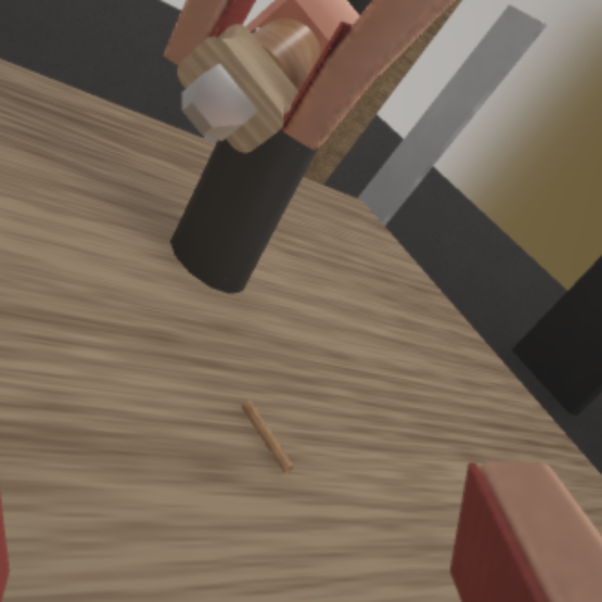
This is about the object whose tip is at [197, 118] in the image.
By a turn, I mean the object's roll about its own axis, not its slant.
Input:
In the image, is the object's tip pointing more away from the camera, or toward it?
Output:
toward

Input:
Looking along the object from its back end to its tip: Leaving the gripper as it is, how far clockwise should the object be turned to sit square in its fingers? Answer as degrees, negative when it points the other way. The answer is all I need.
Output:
21
